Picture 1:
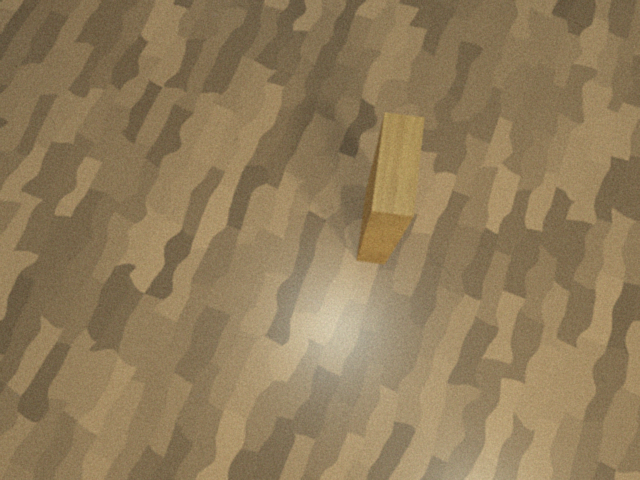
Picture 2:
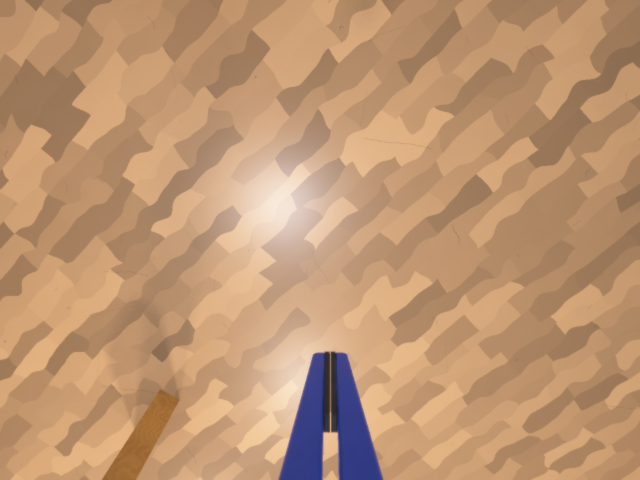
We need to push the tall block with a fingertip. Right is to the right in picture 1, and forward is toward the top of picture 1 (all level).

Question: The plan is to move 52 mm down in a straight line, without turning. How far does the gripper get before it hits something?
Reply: All the way
